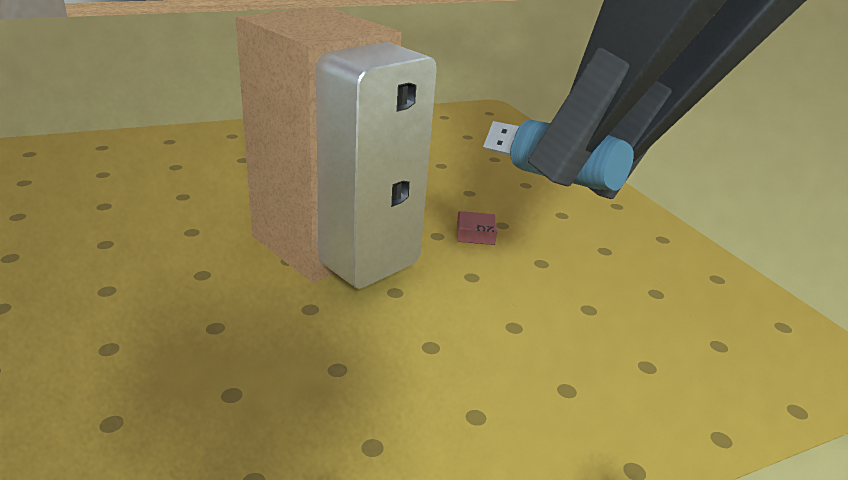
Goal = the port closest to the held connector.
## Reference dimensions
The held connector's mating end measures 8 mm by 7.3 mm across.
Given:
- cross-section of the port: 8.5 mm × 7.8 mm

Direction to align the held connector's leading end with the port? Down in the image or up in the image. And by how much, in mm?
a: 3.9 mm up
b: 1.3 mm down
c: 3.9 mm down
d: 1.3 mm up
d
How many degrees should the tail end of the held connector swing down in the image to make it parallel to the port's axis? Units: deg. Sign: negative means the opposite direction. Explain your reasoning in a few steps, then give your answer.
Leading end at (494, 138)
30 mm back along its center line: (579, 157)
If it were straight, that would be at (580, 174)
The difference has a component of 15.8 px up in the image
At about 3.87 px/mm, that's 15.8 / 3.87 = 4.1 mm
Its tail end leans asin(4.1 / 30) = 8° that way, so its leading end points down in the image
Answer: 8
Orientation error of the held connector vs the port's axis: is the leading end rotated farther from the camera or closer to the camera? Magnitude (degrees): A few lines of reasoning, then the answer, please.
If it were straight, the held connector would be seen about 56° from end-on
It's seen about 49° from end-on
Its tail end leans 56 - 49 = 7° closer to the camera, so its leading end points farther from the camera
Answer: 7° farther
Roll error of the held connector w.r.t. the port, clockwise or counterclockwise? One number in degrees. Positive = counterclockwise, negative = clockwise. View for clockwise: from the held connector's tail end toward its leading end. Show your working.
Across its leading end, its midline runs from (489, 150) to (499, 125)
Matched to the port, that would run from (494, 151) to (494, 124)
So it's rolled about 32° clockwise
Answer: -32
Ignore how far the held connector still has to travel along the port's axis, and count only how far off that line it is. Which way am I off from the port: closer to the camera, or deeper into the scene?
Closer to the camera.
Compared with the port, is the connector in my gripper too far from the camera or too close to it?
It's too close to the camera.
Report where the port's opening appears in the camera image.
(406, 96)
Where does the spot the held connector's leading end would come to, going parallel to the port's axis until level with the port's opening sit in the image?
(400, 97)
